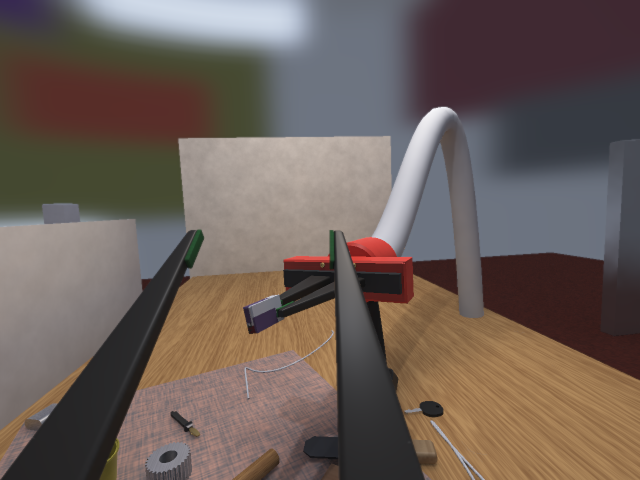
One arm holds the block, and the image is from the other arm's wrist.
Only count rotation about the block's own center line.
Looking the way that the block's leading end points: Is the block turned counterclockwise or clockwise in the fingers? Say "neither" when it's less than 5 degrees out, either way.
Clockwise
